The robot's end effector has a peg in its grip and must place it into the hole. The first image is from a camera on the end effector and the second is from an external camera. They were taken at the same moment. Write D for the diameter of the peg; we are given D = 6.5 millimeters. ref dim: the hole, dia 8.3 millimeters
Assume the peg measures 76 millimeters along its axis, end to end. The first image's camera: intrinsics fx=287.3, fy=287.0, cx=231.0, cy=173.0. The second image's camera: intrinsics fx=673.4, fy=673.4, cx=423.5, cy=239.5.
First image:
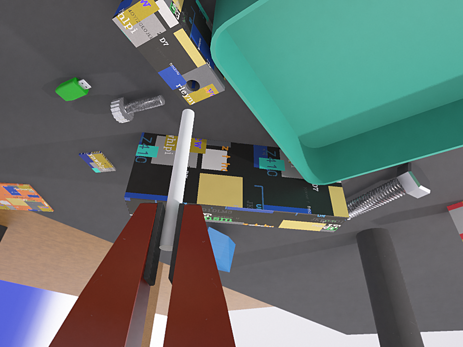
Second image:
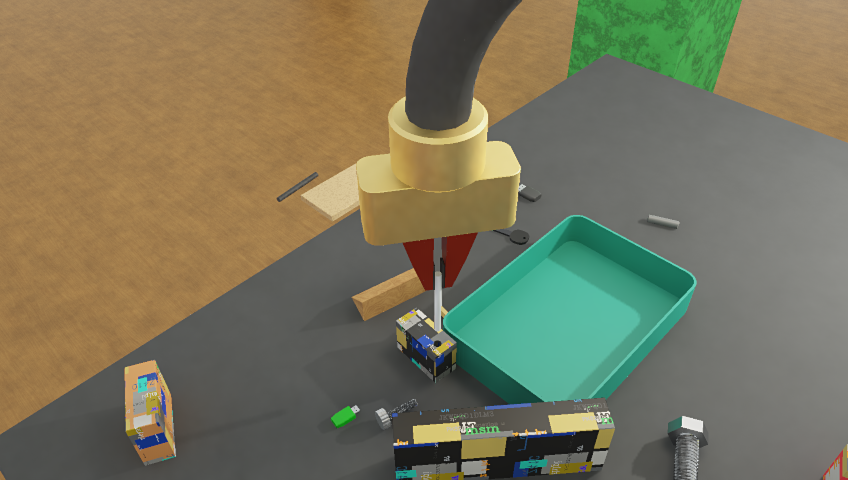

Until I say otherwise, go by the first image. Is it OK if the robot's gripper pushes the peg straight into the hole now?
Yes. It's lined up and straight, so guide it straight in.
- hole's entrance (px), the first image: (192, 86)
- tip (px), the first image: (188, 113)
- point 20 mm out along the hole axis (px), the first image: (188, 109)
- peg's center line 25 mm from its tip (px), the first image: (182, 148)
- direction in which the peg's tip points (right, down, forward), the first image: [0.02, -0.82, 0.57]
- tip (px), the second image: (437, 328)
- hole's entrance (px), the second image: (437, 343)
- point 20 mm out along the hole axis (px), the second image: (437, 330)
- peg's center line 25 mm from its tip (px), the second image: (437, 311)
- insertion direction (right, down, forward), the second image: [0.01, 0.74, 0.67]
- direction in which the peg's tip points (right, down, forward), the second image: [0.01, 0.74, 0.68]
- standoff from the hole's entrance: 23 mm
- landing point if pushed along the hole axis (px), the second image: (437, 343)
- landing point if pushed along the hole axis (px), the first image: (192, 86)
